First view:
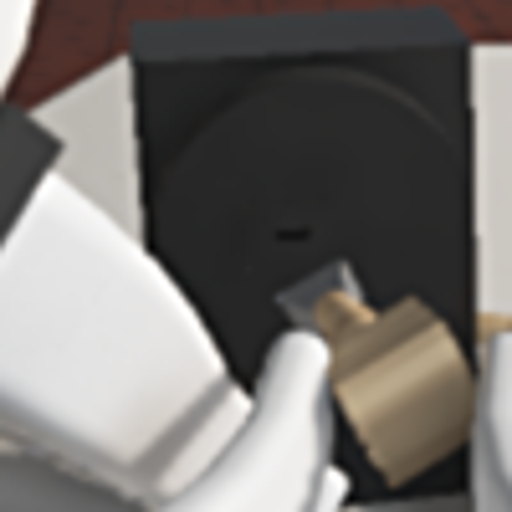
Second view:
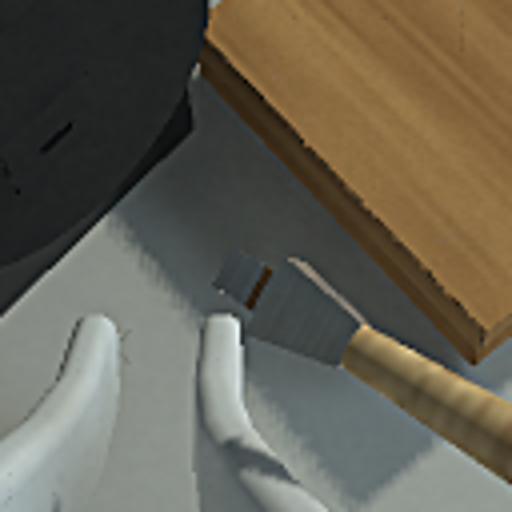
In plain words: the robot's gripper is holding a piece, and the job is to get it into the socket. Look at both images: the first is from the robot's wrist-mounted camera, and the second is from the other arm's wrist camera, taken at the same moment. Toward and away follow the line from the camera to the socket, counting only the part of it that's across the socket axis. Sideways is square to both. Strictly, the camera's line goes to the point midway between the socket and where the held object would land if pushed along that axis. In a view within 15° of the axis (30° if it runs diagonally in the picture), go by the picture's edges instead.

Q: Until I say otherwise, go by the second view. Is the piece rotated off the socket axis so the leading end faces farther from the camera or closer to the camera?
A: Farther
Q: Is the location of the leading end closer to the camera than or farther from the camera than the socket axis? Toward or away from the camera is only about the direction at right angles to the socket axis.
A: Closer
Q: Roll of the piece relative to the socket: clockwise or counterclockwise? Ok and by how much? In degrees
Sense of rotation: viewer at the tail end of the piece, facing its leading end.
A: Hard to tell from this view: probably between 6° counterclockwise and 44° counterclockwise. I'd look again from closer, or from another side.
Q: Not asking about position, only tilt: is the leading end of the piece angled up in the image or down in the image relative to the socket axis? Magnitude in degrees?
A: 6° down
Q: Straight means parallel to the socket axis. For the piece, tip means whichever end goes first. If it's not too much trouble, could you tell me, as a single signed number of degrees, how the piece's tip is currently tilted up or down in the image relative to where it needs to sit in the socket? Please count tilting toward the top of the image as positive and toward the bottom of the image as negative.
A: -6°
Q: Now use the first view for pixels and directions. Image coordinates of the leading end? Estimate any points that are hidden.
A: x=311, y=285
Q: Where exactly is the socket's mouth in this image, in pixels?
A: x=293, y=235
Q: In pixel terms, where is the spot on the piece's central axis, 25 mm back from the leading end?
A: x=346, y=324
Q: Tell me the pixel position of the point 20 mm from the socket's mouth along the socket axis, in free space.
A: x=306, y=282
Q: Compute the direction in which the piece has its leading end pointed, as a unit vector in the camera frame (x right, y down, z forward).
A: [-0.30, -0.08, 0.95]
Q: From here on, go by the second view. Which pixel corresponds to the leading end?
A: x=224, y=266
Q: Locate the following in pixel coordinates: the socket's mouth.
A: x=56, y=138
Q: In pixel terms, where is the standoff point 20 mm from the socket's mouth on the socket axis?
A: x=184, y=241
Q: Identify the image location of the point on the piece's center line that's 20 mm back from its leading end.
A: x=379, y=362
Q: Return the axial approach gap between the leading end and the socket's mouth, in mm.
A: 26.0
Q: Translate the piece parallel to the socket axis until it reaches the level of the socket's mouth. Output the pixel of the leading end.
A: x=54, y=130
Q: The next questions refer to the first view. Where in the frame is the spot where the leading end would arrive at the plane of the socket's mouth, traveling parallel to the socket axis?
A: x=293, y=223
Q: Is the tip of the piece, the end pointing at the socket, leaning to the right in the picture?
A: No
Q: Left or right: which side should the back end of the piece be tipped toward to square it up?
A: Left
